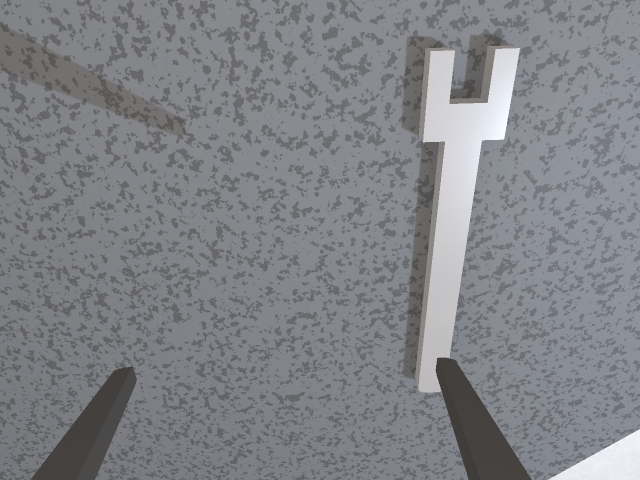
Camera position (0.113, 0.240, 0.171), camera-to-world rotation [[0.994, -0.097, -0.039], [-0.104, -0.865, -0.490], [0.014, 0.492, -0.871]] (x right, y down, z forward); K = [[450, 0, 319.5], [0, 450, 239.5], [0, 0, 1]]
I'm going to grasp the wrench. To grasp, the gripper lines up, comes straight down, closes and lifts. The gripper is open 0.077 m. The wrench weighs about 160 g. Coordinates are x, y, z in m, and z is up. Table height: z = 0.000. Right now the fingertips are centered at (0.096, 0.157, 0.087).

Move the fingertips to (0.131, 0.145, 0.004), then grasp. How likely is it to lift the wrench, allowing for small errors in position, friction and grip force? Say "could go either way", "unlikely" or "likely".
likely

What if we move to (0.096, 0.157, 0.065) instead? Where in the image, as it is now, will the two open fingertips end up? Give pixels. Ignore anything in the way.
(160, 316) and (418, 308)

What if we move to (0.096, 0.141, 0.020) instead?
(204, 275) and (395, 269)
